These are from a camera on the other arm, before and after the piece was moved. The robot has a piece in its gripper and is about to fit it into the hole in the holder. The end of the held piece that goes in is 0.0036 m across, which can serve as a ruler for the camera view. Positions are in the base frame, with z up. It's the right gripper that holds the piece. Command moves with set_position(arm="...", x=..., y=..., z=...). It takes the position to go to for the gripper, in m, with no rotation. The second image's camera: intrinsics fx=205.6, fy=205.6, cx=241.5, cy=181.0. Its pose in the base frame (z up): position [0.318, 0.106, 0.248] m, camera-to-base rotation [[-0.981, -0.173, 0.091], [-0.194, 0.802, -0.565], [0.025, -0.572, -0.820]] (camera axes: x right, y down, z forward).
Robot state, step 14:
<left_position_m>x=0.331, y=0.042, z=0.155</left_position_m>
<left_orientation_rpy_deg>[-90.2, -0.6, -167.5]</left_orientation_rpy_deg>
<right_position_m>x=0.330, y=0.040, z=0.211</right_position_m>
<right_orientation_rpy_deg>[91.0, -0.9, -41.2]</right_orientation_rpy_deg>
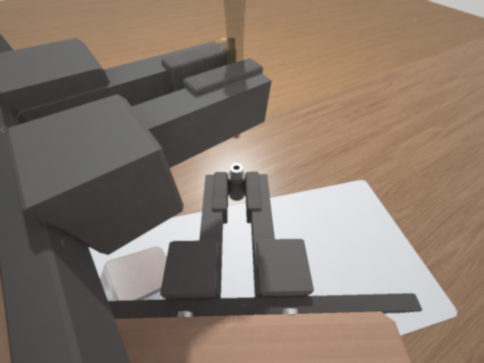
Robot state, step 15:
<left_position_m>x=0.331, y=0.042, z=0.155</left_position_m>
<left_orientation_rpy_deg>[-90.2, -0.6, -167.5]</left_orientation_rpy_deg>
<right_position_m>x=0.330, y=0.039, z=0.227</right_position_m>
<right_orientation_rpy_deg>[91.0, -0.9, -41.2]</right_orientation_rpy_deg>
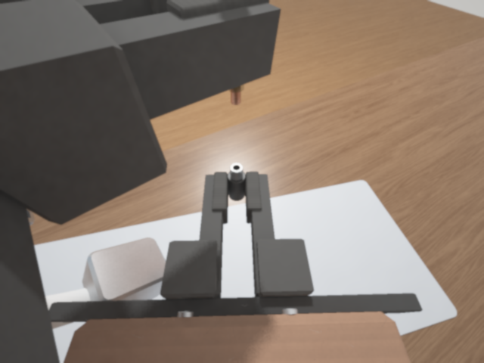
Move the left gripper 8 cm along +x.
set_position(arm="left", x=0.411, y=0.042, z=0.155)
